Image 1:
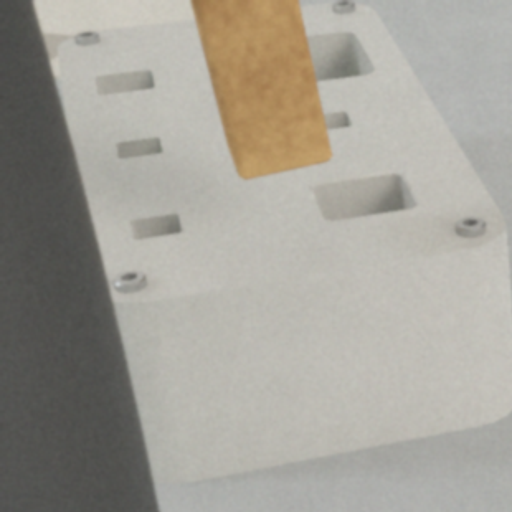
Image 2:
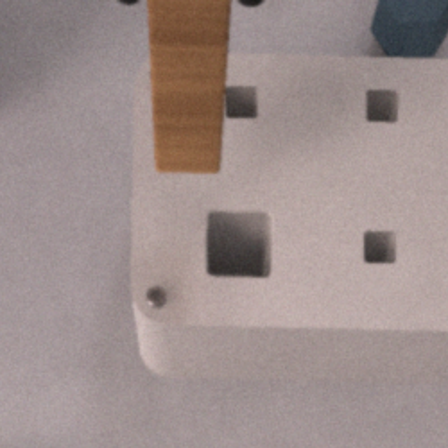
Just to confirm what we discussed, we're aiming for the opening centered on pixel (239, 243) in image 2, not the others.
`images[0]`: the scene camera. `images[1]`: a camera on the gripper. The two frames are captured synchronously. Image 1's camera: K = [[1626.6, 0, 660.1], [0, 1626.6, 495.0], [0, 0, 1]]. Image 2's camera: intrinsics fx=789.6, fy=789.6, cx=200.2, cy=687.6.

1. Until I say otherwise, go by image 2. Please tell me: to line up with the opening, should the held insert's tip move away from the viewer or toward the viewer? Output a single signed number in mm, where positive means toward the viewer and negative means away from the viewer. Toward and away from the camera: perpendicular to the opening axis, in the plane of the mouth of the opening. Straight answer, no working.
12
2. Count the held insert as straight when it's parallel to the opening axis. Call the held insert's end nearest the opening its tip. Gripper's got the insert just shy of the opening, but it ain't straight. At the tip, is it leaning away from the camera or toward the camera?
Toward
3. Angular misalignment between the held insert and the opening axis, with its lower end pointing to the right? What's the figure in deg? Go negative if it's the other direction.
0
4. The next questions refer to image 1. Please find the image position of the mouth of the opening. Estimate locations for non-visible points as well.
(363,195)
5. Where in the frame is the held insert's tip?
(280,155)
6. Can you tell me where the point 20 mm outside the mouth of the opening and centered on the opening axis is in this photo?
(347,64)
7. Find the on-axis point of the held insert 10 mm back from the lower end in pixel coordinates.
(263,85)
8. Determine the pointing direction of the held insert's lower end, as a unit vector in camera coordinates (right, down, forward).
[0.08, 0.80, 0.59]
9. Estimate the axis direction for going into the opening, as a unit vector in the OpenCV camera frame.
[0.01, 0.82, 0.58]
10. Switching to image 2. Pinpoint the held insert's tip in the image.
(187,144)
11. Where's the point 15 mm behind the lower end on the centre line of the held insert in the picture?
(188,80)
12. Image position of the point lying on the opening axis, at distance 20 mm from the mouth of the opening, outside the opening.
(246,184)
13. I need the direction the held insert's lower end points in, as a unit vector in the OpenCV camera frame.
[-0.02, 0.07, 1.00]
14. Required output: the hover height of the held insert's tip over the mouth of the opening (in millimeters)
13
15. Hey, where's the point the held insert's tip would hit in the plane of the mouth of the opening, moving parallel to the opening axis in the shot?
(187,185)
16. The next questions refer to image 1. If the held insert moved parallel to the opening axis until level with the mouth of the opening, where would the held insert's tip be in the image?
(293,239)
